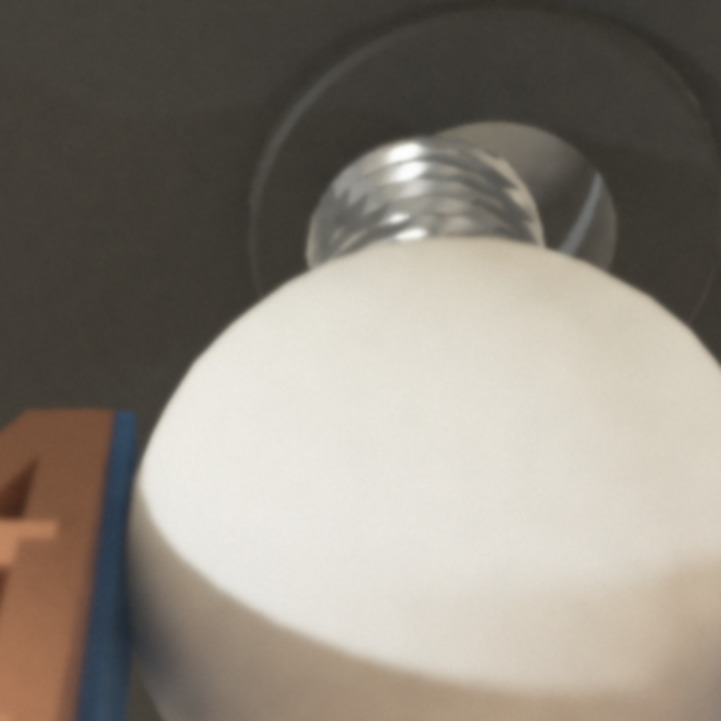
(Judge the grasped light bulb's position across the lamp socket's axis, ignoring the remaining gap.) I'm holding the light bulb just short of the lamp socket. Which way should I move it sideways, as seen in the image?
Right.

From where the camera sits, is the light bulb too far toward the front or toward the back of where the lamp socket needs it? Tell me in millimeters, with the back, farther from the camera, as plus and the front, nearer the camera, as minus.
-2.5 mm
